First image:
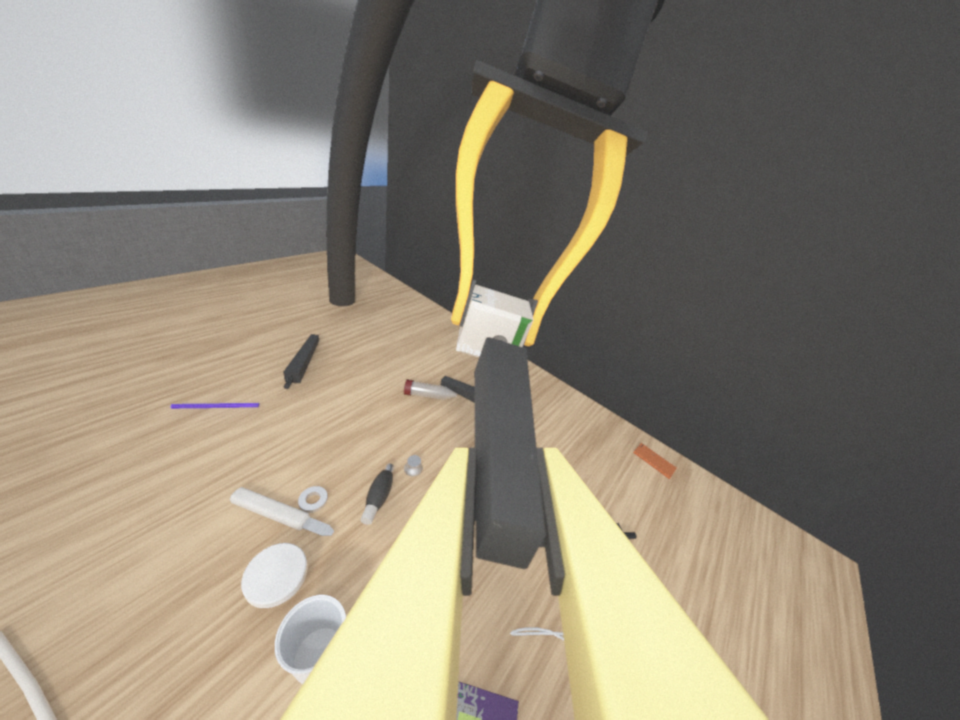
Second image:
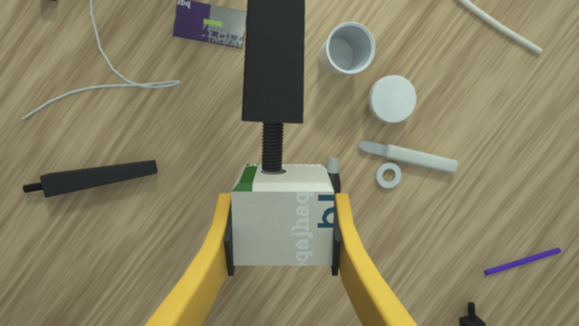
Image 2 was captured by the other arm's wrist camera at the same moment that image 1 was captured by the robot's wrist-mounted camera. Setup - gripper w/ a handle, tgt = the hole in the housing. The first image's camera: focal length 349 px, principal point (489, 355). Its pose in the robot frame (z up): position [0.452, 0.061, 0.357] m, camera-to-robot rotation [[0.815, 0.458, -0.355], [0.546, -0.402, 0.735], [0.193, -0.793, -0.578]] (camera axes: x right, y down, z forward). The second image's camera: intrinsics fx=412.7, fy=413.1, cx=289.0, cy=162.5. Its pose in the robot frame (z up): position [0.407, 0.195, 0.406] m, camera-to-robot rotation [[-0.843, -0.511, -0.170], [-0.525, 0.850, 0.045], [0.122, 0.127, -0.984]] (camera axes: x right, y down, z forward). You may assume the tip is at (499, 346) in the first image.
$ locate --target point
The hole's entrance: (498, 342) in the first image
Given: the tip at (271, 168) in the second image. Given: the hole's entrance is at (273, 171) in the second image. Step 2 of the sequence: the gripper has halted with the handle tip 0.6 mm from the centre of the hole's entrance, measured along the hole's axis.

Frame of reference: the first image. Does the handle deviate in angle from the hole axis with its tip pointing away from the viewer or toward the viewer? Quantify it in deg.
Away, 7°

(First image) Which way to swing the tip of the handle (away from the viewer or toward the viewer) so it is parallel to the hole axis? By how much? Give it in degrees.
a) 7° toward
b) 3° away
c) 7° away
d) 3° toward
a

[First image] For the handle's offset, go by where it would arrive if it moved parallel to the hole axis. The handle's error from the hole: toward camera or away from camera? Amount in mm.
Away from camera, 1.9 mm.

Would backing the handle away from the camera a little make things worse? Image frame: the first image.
Yes

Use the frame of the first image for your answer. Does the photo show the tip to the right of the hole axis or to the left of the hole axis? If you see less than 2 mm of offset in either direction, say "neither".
neither
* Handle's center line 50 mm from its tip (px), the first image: (501, 389)
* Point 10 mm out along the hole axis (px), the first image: (499, 351)
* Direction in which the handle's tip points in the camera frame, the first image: [0.01, -0.39, 0.92]
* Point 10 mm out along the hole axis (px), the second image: (273, 145)
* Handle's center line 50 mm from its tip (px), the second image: (276, 30)
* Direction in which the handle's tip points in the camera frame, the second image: [-0.04, 0.94, 0.34]
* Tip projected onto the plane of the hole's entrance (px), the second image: (271, 170)
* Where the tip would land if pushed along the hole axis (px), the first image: (499, 345)
